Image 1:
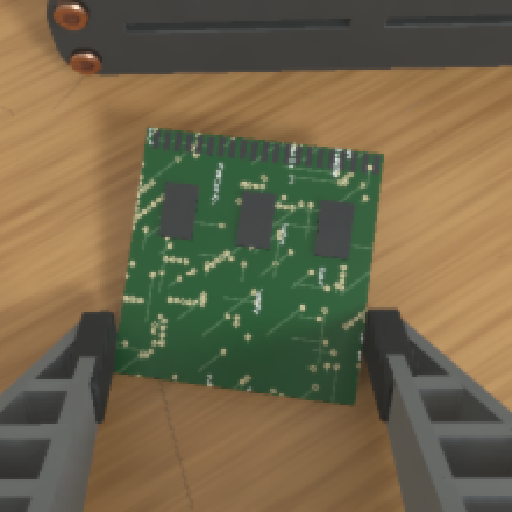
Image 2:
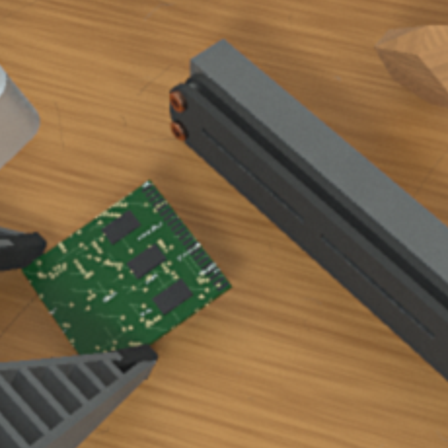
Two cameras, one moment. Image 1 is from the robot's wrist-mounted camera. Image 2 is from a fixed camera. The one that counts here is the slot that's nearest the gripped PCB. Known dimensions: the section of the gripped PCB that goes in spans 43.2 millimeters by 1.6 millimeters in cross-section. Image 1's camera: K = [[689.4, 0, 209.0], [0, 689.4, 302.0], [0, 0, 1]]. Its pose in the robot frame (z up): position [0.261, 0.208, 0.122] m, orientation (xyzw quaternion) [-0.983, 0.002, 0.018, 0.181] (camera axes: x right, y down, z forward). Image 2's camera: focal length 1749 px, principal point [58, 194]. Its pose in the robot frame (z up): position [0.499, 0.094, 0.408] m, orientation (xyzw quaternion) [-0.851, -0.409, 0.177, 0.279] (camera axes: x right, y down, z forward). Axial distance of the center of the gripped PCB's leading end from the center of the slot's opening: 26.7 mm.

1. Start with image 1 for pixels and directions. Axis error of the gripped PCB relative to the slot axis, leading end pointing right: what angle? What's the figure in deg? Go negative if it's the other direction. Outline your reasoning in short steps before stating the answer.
Leading end at [264, 141]
30 mm back along its center line: [243, 303]
If it were straight, that would be at [269, 294]
The difference has a component of 25.7 px left
At about 5.78 px/mm, that's 25.7 / 5.78 = 4.4 mm
Its tail end leans asin(4.4 / 30) = 8° that way, so its leading end points right
=> 8

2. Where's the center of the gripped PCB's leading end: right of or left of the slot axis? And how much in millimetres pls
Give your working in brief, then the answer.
Leading end at [264, 141], slot at [236, 26]
Gap along the axis ≈ 26.7 mm
Pushed straight in, it lands at [261, 25]
Its miss has a component of 24.5 px right
Scale that way ≈ 5.1 px/mm
Offset = 24.5 / 5.1 = 4.8 mm
=> 4.8 mm right

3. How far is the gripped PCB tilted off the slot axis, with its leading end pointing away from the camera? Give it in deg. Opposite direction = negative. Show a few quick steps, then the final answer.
If it were straight, the gripped PCB would be seen about 56° from end-on
It's seen about 72° from end-on
Its tail end leans 72 - 56 = 16° away from the camera, so its leading end points towards the camera
=> -16
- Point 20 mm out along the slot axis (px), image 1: [237, 111]
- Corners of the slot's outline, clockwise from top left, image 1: [125, 25], [349, 20], [347, 27], [126, 32]
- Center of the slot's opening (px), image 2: [251, 174]
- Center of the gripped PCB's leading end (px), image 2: [190, 231]
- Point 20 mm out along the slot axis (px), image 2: [197, 209]
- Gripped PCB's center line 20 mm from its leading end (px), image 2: [132, 272]
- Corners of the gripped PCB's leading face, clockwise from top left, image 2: [150, 179], [231, 284], [232, 286], [151, 182]
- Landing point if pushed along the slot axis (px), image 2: [262, 183]
